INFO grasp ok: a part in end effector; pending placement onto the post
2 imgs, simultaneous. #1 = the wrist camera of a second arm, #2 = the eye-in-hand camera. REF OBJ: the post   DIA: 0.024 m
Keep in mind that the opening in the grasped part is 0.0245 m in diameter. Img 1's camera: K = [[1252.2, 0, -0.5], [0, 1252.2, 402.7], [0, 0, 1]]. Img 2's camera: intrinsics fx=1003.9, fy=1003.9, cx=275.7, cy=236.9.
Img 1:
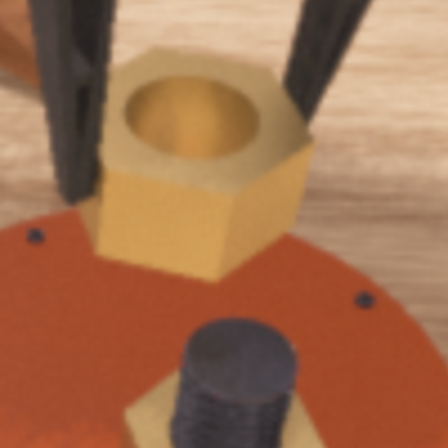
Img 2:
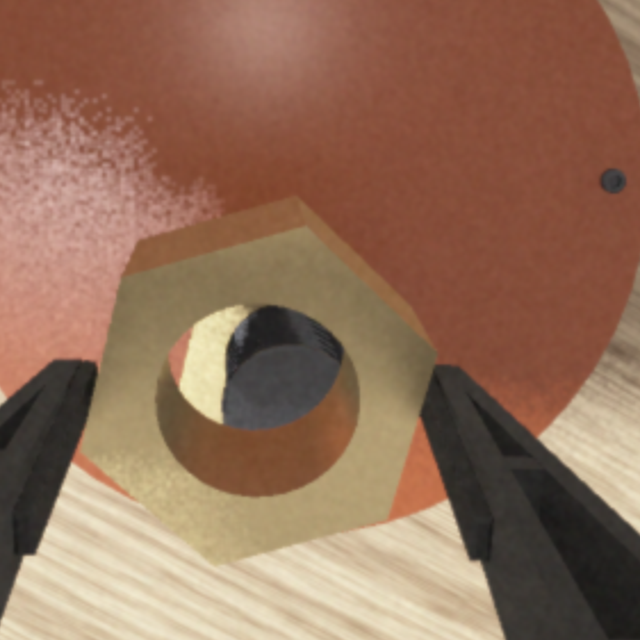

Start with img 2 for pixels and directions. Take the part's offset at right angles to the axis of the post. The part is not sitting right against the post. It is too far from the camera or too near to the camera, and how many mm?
Too near to the camera, by 20.2 mm.
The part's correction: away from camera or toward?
Away from the camera.
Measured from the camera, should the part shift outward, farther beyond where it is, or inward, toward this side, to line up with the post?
Outward
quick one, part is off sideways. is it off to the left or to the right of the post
to the left
